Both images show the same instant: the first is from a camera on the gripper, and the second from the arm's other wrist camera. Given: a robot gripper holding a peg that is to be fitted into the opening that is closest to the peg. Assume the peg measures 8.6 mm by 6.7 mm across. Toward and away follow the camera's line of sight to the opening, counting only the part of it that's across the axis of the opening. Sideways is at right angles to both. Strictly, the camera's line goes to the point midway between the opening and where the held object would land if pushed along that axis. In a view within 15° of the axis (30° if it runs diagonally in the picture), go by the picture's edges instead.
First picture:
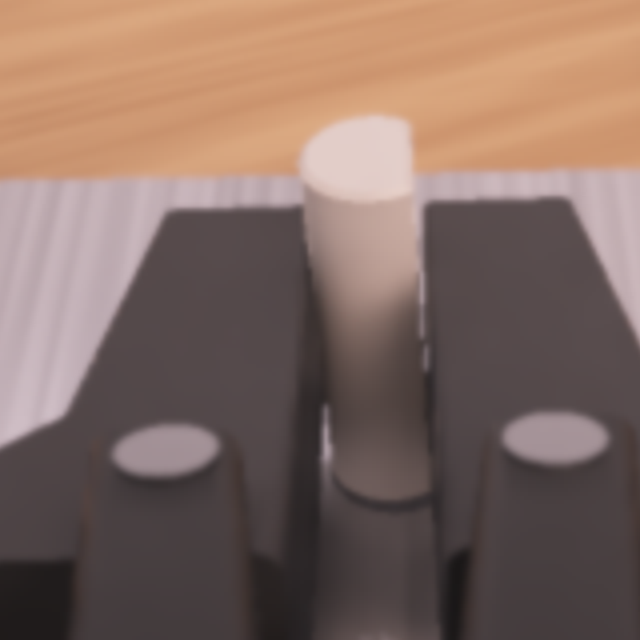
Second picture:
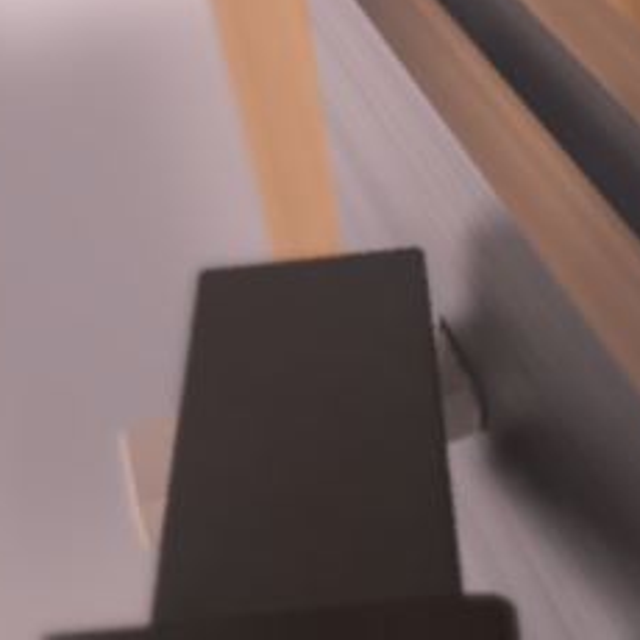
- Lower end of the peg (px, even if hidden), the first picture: (393, 458)
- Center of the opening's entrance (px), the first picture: (396, 462)
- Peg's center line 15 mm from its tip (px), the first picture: (380, 287)
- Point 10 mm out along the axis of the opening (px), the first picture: (392, 356)
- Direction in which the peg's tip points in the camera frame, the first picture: [0.06, 0.78, 0.62]
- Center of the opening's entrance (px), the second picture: (463, 372)
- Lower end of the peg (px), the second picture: (459, 375)
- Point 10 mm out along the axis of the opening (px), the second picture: (339, 418)
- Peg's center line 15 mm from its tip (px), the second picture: (269, 442)
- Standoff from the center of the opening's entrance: 0.4 mm
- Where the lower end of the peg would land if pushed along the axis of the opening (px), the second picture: (463, 374)
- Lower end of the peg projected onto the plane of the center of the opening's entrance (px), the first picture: (394, 462)

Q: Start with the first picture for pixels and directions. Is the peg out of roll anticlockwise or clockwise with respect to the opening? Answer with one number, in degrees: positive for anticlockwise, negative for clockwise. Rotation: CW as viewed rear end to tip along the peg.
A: 1

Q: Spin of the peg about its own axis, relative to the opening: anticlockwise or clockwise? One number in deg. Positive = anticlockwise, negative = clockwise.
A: 1

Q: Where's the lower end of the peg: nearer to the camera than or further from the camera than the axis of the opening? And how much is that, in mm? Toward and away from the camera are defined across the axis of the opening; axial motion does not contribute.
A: 0.0 mm

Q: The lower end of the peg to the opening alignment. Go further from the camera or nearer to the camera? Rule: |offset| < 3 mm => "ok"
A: ok

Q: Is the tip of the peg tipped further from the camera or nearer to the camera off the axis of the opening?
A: Nearer

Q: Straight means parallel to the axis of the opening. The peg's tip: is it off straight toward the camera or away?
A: Toward, by 3°.

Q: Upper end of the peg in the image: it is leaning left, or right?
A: left
